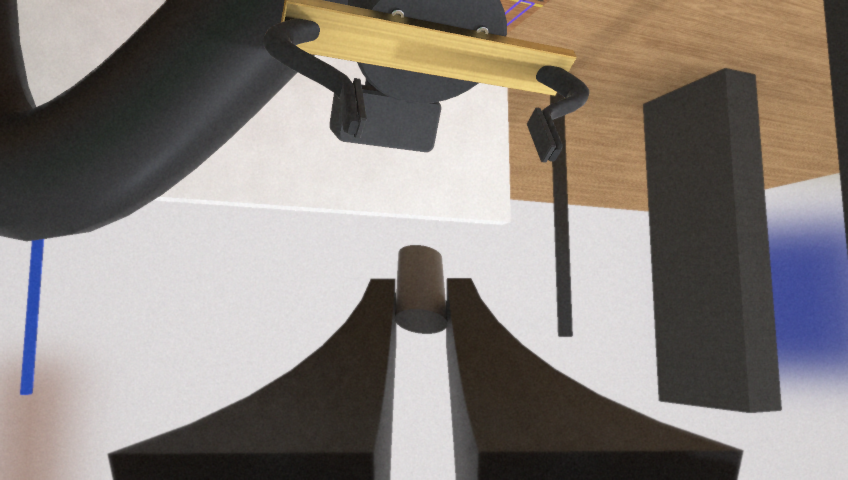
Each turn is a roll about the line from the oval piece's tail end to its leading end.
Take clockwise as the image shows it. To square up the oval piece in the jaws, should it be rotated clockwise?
No
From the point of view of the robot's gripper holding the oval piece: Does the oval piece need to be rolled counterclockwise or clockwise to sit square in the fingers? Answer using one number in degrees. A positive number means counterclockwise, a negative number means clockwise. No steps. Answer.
+10
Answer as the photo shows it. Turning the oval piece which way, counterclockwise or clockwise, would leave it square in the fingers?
Counterclockwise
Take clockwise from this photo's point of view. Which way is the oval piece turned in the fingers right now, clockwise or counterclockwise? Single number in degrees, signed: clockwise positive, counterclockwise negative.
+10
